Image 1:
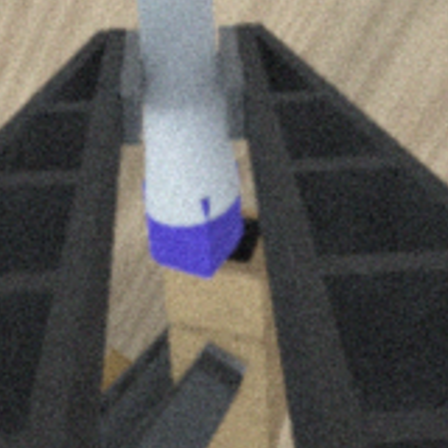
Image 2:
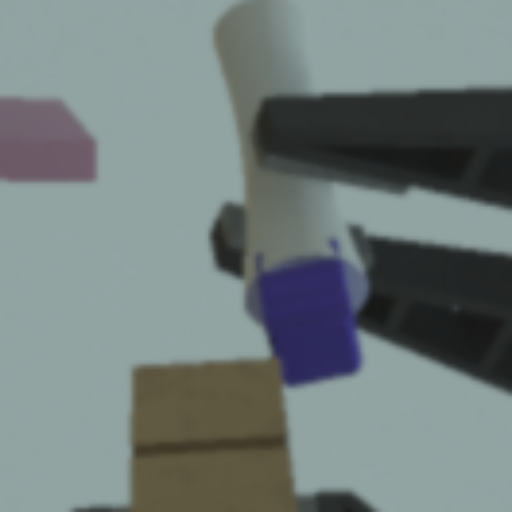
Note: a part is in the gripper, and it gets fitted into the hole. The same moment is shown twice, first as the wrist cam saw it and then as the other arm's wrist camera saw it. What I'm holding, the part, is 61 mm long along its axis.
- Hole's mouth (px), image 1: [225, 236]
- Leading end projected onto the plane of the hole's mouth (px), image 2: [323, 401]
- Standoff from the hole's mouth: 6.1 mm
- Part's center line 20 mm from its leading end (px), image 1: [185, 115]
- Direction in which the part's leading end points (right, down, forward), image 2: [0.10, 0.69, -0.72]
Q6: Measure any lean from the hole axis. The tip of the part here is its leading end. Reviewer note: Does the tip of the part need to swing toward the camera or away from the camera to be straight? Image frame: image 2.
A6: The tip needs to swing 1.6° toward the camera.
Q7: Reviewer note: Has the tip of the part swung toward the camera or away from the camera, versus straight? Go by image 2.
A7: The tip has swung 1.6° away from the camera.
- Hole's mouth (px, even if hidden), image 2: [208, 409]
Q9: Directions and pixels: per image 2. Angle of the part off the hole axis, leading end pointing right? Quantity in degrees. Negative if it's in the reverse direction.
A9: 1.0
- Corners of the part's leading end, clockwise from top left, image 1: [187, 229], [237, 243], [210, 279], [157, 264]
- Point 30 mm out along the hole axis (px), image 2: [197, 216]
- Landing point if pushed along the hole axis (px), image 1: [200, 291]
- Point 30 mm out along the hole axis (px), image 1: [214, 46]
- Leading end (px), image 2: [316, 357]
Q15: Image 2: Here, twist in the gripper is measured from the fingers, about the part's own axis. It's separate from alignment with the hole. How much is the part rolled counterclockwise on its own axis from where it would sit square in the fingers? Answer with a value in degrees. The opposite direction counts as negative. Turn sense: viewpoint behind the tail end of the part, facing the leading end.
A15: -30.8
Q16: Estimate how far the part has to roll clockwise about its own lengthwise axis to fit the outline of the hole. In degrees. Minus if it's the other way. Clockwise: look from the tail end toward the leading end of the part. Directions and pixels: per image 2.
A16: -10.8
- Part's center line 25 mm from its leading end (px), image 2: [289, 200]
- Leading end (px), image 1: [198, 253]
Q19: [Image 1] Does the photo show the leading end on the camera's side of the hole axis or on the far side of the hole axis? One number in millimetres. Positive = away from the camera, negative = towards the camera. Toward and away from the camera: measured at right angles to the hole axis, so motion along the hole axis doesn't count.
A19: -10.5
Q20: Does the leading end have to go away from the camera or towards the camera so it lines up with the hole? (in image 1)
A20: Away
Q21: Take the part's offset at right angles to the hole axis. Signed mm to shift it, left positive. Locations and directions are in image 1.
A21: -3.8 mm
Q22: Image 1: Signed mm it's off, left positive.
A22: 3.8 mm
